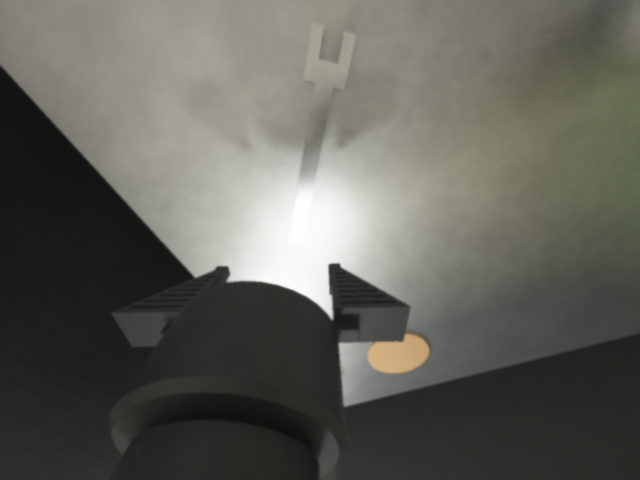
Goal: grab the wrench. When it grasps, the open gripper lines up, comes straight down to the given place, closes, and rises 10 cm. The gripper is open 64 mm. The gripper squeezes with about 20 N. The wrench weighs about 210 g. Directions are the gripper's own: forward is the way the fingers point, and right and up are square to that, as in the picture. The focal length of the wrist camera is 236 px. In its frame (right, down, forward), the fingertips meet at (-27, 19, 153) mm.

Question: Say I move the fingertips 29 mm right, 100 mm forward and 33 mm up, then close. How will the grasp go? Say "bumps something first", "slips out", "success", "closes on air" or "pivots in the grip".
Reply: success

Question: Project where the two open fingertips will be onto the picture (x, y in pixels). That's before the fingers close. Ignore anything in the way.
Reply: (288, 179) and (355, 177)

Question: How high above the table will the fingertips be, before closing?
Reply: 5 mm

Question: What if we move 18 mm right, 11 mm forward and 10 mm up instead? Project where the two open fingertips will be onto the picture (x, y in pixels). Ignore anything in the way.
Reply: (259, 248) and (355, 245)

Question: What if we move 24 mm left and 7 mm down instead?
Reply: (196, 280) and (292, 277)

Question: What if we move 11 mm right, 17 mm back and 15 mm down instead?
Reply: (243, 305) and (346, 303)

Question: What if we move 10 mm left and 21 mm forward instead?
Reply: (226, 253) and (313, 251)
